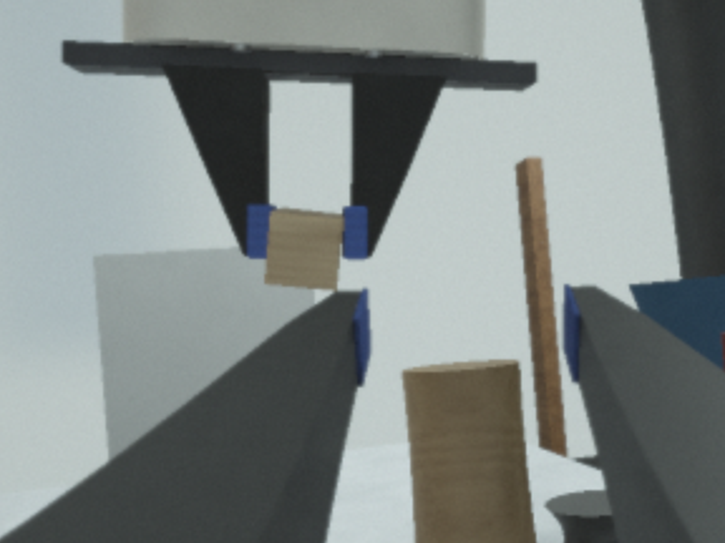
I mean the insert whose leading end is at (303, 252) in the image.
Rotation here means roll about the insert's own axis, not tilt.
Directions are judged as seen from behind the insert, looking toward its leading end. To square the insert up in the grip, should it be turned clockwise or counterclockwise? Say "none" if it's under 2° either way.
clockwise
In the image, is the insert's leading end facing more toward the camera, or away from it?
toward
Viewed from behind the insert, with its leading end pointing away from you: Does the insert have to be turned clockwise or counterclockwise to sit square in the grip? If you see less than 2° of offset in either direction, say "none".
clockwise
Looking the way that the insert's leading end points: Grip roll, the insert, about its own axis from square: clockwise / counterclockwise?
counterclockwise
